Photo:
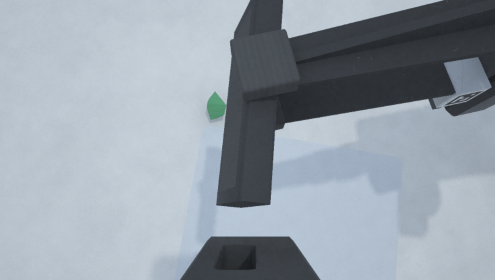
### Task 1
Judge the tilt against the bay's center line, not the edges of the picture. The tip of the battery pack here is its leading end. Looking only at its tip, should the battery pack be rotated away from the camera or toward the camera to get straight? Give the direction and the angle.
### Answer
Away from the camera, 8°
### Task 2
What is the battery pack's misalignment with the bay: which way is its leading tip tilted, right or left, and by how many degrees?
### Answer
Left, 5 degrees
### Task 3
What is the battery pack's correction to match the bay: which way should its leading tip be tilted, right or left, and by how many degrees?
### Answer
Right, 5 degrees
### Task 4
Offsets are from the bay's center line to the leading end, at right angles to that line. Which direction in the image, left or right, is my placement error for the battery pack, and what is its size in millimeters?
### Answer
Right, 1 mm
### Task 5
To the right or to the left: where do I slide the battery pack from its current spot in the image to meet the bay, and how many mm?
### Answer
To the left, 1 mm
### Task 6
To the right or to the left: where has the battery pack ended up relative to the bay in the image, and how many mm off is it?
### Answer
To the right, 1 mm
